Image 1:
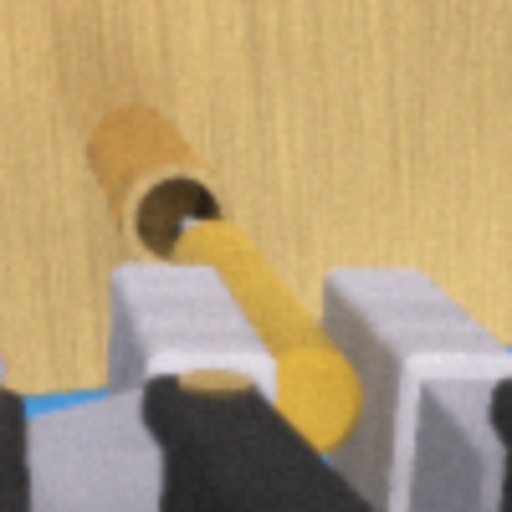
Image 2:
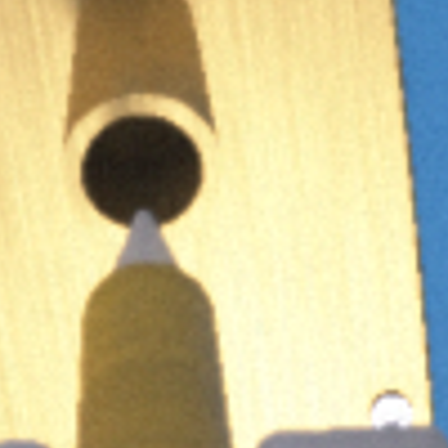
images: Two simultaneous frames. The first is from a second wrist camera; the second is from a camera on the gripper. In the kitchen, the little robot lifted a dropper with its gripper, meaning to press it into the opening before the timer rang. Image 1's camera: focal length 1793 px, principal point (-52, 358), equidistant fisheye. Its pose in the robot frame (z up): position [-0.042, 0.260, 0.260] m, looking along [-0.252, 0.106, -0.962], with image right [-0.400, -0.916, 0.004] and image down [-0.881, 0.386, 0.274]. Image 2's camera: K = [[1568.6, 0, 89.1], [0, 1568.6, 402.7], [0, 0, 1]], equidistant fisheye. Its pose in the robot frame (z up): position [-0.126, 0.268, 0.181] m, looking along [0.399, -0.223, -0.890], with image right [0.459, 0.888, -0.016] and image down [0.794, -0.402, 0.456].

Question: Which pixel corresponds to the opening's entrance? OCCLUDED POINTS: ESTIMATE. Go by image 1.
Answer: (178, 219)

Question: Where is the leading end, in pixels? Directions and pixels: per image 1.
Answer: (188, 224)

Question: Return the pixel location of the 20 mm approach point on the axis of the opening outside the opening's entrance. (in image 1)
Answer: (203, 259)

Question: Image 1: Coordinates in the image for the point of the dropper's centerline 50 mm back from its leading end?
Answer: (268, 347)

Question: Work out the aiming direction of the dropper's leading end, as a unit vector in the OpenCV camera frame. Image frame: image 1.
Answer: [0.00, -0.27, 0.96]

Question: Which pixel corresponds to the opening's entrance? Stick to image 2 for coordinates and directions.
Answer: (141, 172)

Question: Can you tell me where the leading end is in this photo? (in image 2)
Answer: (144, 219)

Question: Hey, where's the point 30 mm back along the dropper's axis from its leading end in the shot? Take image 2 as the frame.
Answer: (152, 402)

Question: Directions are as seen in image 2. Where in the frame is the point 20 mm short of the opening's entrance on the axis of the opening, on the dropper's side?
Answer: (146, 267)

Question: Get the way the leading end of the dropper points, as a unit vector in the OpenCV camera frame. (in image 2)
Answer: [0.02, -0.46, 0.89]

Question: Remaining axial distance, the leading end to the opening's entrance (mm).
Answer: 8 mm

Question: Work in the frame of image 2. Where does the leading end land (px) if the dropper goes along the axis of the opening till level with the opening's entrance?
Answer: (142, 185)

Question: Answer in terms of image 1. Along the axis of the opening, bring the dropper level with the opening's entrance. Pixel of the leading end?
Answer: (179, 210)

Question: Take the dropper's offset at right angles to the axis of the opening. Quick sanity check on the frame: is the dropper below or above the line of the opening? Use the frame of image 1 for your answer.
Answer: Above

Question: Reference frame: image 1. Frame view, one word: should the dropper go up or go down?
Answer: down

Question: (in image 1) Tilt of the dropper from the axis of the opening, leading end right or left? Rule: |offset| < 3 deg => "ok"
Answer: ok

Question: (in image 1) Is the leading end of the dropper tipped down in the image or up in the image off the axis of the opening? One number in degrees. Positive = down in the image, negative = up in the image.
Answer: 0.1

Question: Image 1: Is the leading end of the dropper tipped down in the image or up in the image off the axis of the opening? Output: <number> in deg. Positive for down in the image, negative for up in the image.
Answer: 0.1
